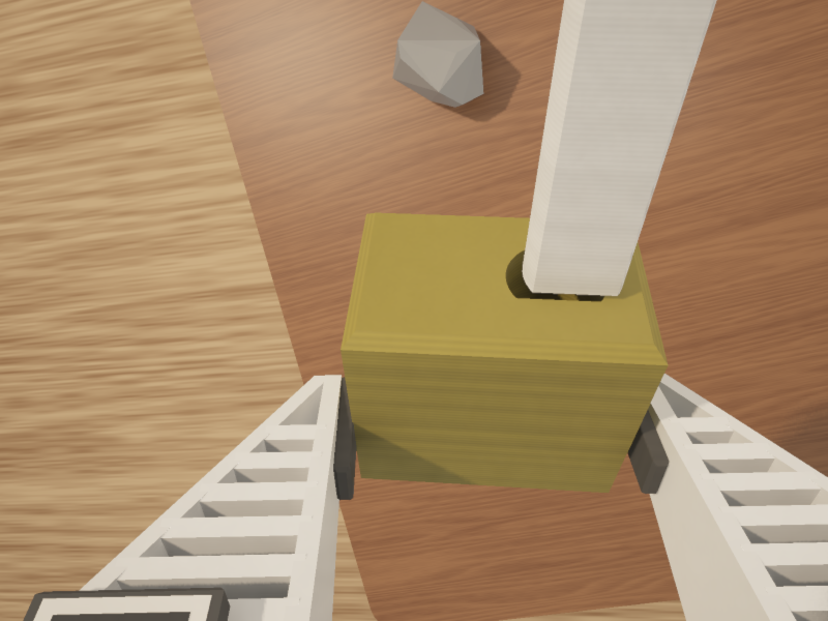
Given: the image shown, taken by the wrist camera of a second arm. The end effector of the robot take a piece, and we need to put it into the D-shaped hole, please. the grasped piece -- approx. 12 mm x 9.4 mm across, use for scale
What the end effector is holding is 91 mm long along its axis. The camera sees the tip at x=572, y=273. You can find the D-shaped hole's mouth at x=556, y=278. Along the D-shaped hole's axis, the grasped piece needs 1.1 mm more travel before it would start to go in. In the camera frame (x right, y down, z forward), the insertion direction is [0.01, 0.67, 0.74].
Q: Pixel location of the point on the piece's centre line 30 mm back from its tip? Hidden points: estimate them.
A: x=631, y=25
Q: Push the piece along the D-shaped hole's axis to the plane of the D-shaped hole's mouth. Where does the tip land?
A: x=570, y=280
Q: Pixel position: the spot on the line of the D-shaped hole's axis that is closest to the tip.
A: x=557, y=272
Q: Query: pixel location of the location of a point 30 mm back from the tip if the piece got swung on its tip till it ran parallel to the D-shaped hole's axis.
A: x=631, y=25
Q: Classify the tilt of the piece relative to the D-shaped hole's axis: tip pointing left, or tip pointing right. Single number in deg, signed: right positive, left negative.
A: 0
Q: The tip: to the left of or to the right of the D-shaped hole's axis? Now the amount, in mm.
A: Right, 2 mm
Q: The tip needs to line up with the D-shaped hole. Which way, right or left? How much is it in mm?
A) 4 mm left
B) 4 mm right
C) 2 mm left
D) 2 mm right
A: C
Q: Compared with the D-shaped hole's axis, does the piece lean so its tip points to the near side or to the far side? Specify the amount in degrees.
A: 0 degrees
